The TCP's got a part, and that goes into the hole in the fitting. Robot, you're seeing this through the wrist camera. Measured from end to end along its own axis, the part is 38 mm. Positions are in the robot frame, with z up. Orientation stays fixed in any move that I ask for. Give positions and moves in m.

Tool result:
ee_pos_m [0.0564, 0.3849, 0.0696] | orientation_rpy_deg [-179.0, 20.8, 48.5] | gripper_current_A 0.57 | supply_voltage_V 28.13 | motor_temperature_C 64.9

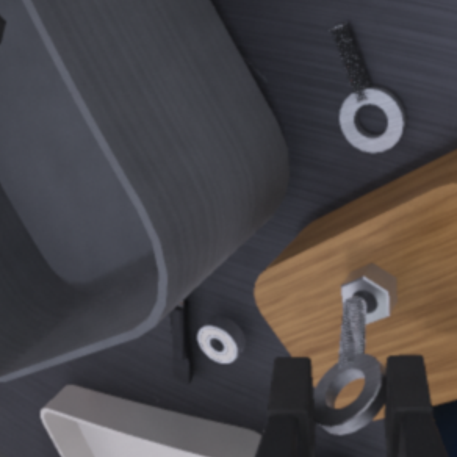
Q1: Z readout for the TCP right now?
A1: 0.0696 m
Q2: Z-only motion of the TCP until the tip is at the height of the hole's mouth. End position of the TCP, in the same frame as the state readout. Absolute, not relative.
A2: [0.0564, 0.3849, 0.0662]
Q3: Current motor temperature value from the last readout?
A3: 64.9 C
